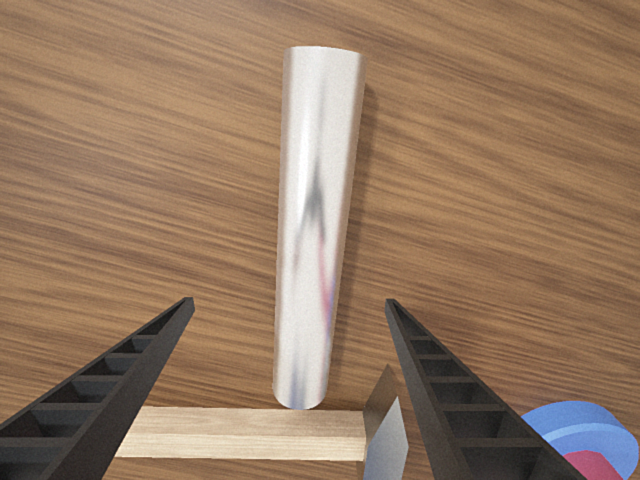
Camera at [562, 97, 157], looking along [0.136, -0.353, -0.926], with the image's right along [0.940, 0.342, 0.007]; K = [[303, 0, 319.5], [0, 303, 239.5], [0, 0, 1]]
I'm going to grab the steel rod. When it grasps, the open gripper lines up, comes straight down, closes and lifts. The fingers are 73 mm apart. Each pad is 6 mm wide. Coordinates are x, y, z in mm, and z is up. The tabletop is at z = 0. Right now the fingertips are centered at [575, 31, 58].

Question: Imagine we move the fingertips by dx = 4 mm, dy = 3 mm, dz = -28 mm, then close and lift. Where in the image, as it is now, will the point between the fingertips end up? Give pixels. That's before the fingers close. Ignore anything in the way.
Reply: [306, 266]

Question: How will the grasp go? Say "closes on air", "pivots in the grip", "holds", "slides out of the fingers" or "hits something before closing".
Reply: slides out of the fingers
